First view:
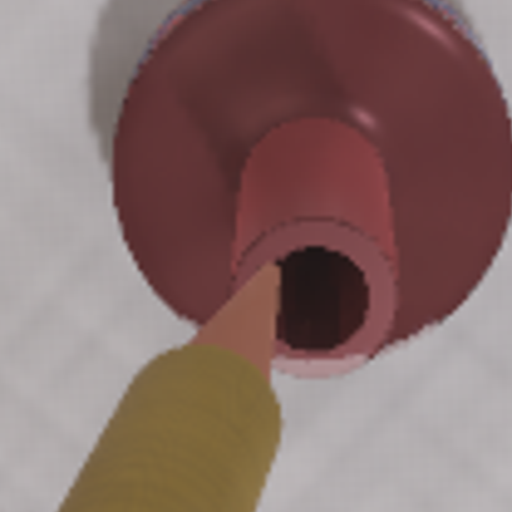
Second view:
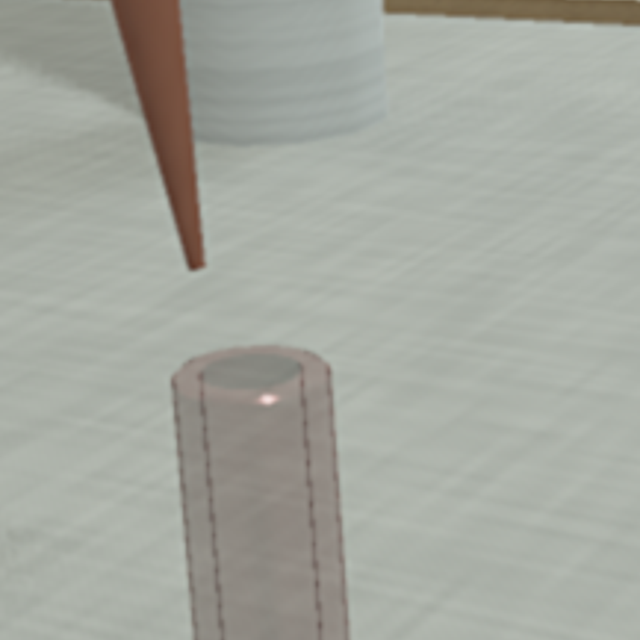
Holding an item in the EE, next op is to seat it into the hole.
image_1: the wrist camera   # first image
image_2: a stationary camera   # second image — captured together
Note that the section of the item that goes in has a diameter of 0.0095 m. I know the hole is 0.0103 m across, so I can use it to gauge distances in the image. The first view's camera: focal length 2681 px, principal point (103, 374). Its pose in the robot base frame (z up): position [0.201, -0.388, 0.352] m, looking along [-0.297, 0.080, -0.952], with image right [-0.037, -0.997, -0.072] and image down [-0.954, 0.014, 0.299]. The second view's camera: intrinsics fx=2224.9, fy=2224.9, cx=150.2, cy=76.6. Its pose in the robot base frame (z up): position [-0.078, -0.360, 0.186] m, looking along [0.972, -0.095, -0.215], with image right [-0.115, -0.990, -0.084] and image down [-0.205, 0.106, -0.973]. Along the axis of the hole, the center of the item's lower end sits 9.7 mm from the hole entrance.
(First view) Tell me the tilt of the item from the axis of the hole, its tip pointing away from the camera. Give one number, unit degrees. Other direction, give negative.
1
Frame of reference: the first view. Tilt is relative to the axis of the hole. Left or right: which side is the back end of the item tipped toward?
Left
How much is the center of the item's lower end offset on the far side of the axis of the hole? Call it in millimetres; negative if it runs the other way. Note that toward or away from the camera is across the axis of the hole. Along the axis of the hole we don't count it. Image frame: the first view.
-5
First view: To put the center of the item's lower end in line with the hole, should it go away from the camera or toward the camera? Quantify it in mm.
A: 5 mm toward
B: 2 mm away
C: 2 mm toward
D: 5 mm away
D
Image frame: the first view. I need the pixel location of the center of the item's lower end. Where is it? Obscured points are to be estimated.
(270, 273)
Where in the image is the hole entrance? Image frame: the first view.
(314, 299)
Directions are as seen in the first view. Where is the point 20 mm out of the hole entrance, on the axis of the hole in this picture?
(315, 362)
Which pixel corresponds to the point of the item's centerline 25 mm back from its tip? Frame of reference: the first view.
(234, 350)
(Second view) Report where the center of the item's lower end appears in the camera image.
(196, 267)
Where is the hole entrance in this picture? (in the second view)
(250, 371)
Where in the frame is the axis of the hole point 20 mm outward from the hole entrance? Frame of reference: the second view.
(235, 178)
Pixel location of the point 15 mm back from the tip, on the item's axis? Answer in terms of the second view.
(169, 126)
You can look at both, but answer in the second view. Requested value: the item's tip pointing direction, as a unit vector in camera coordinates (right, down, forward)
[0.19, 0.96, 0.21]
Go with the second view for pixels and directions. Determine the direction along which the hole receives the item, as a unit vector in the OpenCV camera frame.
[0.08, 0.97, 0.22]
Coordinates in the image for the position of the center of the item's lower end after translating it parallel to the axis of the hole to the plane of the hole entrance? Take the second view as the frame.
(204, 358)
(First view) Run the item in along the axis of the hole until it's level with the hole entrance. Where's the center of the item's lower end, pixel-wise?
(271, 246)
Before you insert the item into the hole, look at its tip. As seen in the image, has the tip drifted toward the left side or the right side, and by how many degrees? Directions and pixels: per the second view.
The right side, 6 degrees
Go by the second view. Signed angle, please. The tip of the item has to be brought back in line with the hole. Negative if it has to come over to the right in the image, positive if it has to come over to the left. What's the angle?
6°
